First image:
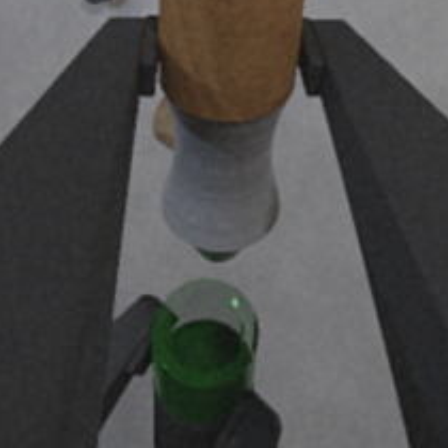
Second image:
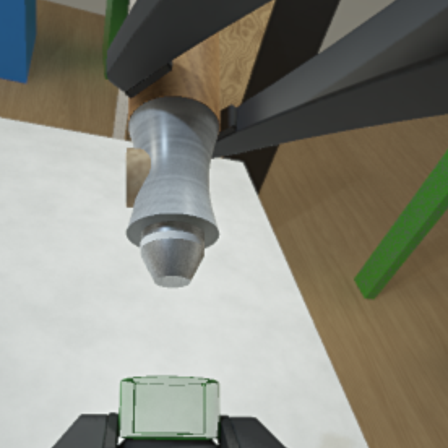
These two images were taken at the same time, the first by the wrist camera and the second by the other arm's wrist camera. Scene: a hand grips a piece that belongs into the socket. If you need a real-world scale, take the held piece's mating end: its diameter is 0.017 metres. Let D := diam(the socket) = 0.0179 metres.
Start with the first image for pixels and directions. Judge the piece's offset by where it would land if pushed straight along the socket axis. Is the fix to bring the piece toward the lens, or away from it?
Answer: Toward the lens, 1.5 mm.
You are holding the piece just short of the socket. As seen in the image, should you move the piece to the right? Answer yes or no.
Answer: No
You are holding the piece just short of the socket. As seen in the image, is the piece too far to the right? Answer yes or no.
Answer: Yes
